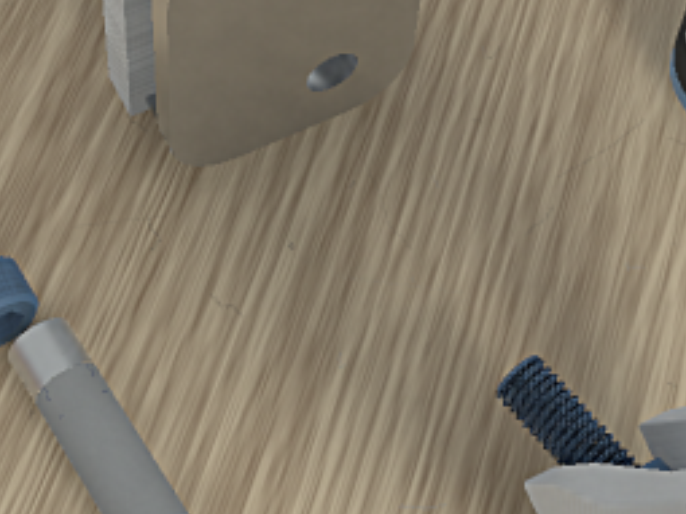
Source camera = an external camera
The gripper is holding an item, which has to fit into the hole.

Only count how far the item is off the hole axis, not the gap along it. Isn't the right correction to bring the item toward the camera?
No
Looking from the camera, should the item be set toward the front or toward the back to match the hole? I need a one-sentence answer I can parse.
It should be set toward the back.
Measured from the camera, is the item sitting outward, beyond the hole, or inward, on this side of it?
Inward
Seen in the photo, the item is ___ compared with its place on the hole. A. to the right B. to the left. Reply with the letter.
B
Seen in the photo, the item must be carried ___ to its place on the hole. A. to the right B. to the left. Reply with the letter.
A
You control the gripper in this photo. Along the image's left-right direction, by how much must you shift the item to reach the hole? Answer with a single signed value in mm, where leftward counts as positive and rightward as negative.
-1 mm
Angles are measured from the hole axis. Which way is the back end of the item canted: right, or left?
It's canted right.
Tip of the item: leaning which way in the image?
Left
